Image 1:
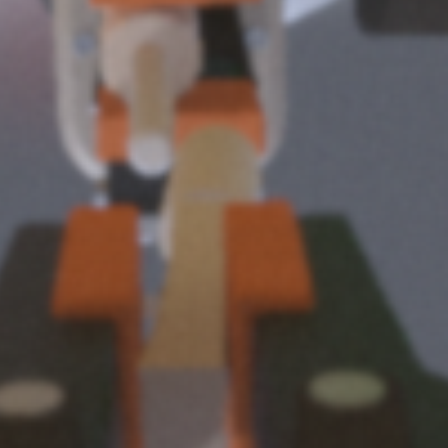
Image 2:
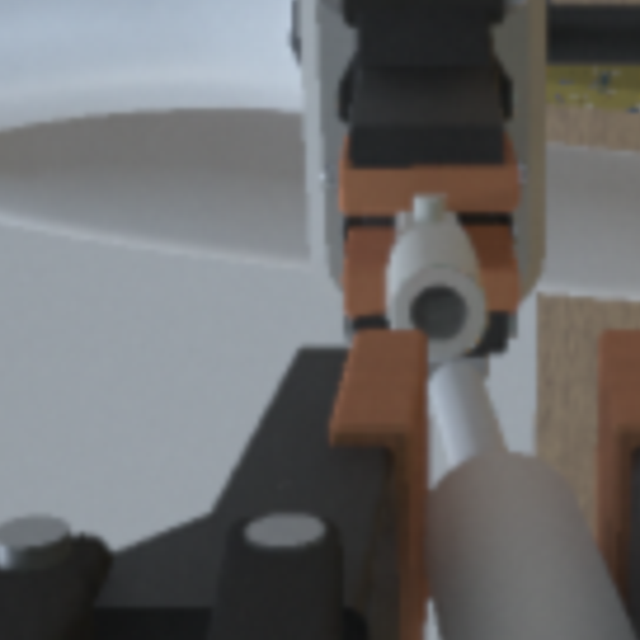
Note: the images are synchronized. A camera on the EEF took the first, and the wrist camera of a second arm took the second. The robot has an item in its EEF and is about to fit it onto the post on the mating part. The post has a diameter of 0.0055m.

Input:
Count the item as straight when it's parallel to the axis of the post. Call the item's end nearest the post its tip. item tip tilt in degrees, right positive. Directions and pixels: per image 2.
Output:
-2

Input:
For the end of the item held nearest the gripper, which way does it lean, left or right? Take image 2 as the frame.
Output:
right

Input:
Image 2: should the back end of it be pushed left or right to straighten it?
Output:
left

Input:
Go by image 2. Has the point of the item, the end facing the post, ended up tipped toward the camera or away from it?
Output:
Toward the camera

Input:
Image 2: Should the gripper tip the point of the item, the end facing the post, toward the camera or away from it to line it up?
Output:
Away from it

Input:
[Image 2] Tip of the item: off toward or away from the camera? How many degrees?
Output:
Toward, 6°

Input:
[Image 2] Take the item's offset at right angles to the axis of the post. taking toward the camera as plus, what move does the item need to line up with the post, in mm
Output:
-7.6 mm

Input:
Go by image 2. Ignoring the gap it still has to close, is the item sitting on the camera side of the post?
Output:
Yes
